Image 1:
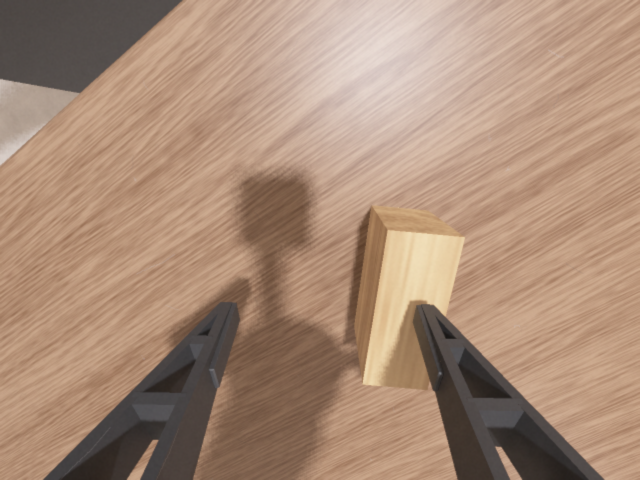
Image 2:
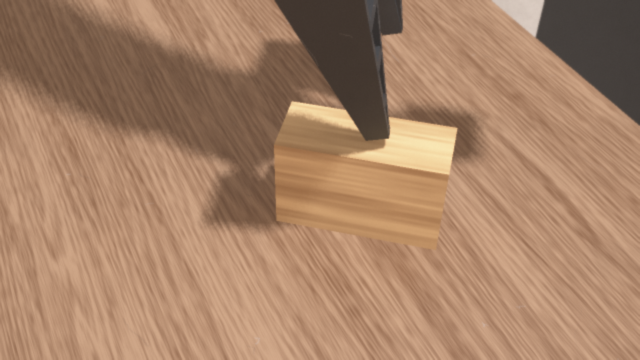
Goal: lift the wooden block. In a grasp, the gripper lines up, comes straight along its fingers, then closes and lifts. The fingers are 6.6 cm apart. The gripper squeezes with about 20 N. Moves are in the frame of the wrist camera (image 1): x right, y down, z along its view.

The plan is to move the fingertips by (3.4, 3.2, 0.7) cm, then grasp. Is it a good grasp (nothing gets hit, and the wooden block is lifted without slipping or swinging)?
No
